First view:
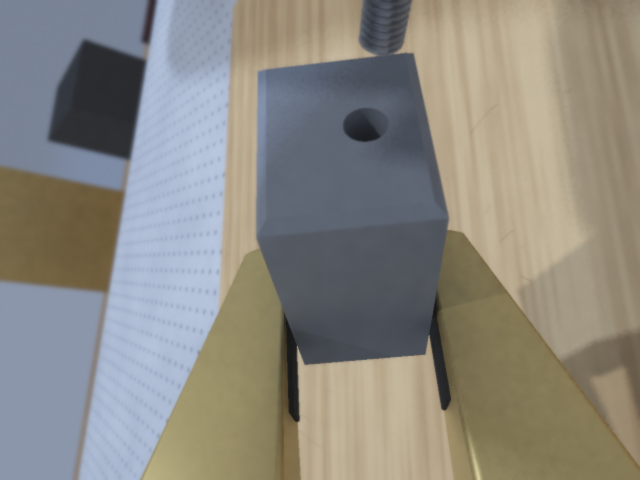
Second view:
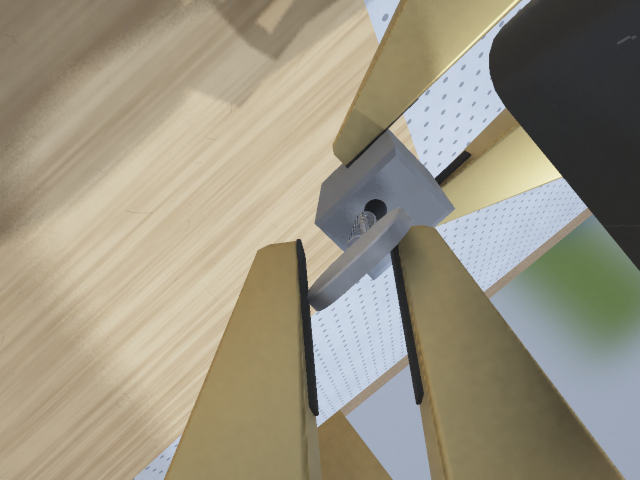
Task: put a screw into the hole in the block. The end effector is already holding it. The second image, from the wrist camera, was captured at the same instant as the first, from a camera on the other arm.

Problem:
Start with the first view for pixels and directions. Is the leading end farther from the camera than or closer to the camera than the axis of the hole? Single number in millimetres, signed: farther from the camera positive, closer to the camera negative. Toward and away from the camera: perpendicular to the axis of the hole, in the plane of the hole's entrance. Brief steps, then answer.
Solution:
The first view: leading end at [380, 41], hole at [365, 124]
The second view: leading end at [366, 221], hole at [375, 210]
Let g be the gap along the axis, d the offset away from the first view's camera, and s the offset to the right in the first view
s ≈ 1.6 mm
In the first view it looks 6.9 mm out along the axis: 0.69 g + 0.73 d - 0.02 s = 6.9
In the second view it looks -2.0 mm across the axis (right is positive): -0.88 d - 0.48 s = -2.0
Solving: g = 8.6 mm, d = 1.4 mm
Answer: 1.4

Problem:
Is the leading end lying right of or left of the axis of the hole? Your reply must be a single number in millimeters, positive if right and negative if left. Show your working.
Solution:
Leading end at [380, 41], hole at [365, 124]
Gap along the axis ≈ 8.6 mm
Pushed straight in, it lands at [381, 113]
Its miss has a component of 16.3 px right
Scale that way ≈ 10.22 px/mm
Offset = 16.3 / 10.22 = 1.6 mm
Answer: 1.6
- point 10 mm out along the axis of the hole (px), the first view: [361, 39]
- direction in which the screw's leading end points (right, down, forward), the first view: [-0.03, 0.51, 0.86]
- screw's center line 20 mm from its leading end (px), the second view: [360, 246]
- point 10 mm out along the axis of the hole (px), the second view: [378, 225]
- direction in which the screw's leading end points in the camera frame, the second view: [0.13, -0.21, 0.97]
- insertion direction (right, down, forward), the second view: [0.05, -0.32, 0.95]
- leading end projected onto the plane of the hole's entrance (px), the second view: [364, 208]

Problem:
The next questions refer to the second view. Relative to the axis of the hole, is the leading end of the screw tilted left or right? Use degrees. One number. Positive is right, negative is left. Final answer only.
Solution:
3

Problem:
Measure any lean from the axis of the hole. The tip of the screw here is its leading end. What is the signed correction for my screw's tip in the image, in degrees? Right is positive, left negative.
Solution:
-3°

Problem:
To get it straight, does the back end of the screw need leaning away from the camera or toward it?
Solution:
Away from the camera

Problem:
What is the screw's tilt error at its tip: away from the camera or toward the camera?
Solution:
The tip is off by 7° away from the camera.
